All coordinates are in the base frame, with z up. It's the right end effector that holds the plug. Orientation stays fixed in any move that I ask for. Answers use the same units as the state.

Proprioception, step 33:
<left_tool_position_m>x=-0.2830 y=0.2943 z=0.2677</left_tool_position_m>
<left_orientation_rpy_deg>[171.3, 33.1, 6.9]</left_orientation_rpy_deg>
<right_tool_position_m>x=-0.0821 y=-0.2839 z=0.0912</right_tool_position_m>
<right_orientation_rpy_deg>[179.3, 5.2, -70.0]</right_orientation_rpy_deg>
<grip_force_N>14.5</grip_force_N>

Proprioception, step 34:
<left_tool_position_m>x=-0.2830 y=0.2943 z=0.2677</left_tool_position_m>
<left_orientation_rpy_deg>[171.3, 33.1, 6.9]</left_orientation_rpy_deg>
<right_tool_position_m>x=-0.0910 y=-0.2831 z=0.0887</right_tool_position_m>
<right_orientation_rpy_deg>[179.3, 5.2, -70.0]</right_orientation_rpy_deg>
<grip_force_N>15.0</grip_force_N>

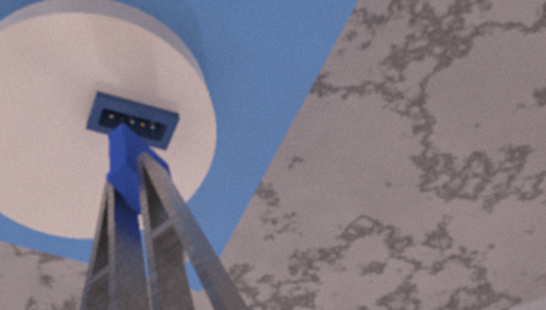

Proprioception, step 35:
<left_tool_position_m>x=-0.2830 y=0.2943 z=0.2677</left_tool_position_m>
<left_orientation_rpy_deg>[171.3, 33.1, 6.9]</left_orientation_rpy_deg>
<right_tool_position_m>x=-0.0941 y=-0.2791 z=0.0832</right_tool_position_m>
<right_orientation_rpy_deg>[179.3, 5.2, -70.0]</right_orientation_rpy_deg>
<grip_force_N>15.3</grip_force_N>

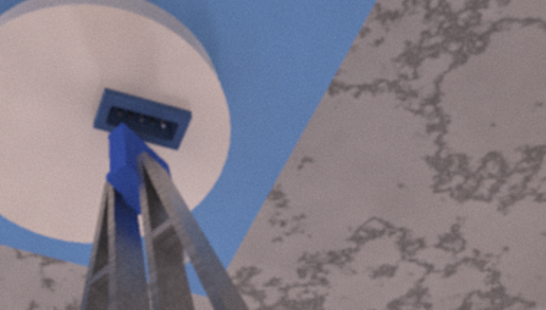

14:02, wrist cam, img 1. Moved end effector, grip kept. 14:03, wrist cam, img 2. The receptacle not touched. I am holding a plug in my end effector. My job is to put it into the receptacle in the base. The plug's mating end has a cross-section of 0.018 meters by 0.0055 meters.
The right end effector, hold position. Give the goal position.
x=-0.0941 y=-0.2791 z=0.0832
